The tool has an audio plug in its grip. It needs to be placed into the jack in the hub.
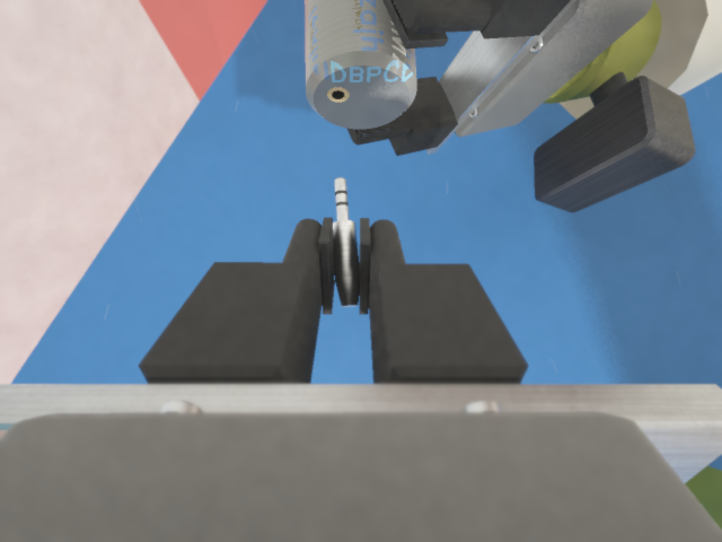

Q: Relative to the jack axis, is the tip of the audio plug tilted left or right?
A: left
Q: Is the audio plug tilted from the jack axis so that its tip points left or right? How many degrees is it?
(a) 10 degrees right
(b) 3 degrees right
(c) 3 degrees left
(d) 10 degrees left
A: c
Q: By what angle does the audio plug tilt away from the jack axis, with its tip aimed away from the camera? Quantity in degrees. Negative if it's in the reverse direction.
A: 4
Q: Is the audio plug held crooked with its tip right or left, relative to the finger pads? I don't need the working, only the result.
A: left
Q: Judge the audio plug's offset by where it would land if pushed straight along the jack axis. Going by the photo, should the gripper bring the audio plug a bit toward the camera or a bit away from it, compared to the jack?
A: A bit away from the camera, 4 mm.
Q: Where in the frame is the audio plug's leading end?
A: (340, 179)
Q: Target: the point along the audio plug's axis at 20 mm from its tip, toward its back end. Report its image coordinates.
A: (345, 244)
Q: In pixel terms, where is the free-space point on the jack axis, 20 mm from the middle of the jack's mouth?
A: (339, 154)
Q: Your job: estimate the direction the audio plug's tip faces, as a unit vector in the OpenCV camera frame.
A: [-0.08, -0.98, 0.18]
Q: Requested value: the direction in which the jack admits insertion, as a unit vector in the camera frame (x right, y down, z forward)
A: [-0.03, -0.99, 0.11]
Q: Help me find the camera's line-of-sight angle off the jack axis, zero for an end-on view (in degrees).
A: 54
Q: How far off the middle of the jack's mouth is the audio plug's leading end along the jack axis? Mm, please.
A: 30 mm
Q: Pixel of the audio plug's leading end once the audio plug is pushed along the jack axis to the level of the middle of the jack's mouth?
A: (338, 86)
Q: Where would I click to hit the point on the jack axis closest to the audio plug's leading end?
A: (340, 184)
